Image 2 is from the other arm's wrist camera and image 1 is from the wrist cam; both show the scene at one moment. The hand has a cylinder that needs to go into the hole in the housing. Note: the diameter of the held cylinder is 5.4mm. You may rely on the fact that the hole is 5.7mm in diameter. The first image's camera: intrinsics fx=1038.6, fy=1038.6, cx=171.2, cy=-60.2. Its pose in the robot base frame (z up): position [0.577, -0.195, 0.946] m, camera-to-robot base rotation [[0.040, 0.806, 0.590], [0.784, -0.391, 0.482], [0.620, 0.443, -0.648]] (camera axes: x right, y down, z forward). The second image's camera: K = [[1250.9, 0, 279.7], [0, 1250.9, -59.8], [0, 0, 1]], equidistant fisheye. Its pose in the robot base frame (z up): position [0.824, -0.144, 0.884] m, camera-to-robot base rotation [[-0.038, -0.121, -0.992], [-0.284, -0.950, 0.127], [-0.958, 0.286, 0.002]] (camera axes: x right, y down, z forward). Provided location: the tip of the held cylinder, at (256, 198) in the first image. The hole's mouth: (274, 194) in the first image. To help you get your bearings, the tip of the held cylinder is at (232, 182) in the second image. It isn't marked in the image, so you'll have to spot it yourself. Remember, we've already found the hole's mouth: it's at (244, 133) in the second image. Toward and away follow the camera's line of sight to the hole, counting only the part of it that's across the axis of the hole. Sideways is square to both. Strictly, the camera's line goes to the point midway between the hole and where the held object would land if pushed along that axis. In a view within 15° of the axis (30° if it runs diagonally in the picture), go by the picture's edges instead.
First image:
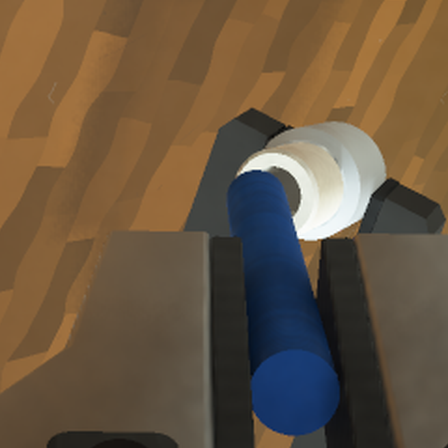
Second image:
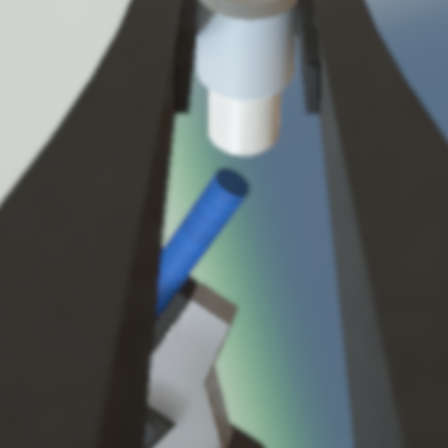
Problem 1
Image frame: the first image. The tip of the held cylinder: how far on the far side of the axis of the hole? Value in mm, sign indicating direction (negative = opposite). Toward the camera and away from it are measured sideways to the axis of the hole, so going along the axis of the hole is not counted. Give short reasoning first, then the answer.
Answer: The first image: tip at (256, 198), hole at (274, 194)
The second image: tip at (232, 182), hole at (244, 133)
Let g be the gap along the axis, d the offset away from the first image's camera, and s the offset downward in the first image
s ≈ -0.2 mm
In the first image it looks 1.7 mm out along the axis: 0.35 g + 0.94 d = 1.7
In the second image it looks 6.8 mm out along the axis: 0.75 g + 0.46 d + 0.47 s = 6.8
Solving: g = 10.5 mm, d = -2.1 mm
Answer: -2.1
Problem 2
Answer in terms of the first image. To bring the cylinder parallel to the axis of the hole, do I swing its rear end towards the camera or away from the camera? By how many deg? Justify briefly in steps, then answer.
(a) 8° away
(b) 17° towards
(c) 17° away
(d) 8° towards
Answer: Tip at (256, 198)
30 mm back along its center line: (289, 367)
If it were straight, that would be at (97, 254)
The difference has a component of 123.7 px towards the camera
At about 14.08 px/mm, that's 123.7 / 14.08 = 8.8 mm
Its rear end leans asin(8.8 / 30) = 17° that way, so its tip points away from the camera
Answer: c
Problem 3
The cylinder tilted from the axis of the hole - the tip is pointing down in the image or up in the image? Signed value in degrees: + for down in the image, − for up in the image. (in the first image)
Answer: -20
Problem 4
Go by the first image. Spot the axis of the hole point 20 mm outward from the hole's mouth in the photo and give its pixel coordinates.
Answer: (195, 223)
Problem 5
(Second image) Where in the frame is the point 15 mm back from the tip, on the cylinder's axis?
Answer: (184, 250)
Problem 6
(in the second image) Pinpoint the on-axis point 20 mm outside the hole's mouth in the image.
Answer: (240, 238)
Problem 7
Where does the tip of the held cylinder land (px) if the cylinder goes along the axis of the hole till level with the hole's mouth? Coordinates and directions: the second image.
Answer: (233, 124)
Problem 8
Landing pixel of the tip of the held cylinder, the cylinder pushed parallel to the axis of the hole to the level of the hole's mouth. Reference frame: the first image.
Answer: (292, 185)
